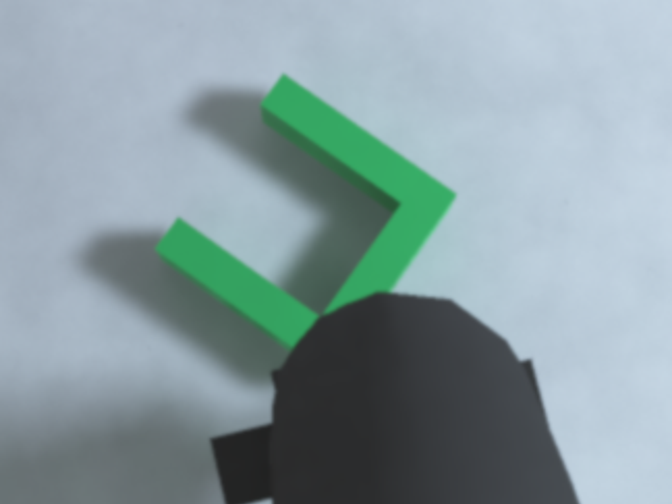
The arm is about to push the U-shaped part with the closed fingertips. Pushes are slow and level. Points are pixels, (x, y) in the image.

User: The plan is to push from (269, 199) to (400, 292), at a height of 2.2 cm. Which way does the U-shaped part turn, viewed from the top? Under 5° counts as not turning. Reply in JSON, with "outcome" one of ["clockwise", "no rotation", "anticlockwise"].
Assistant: {"outcome": "no rotation"}
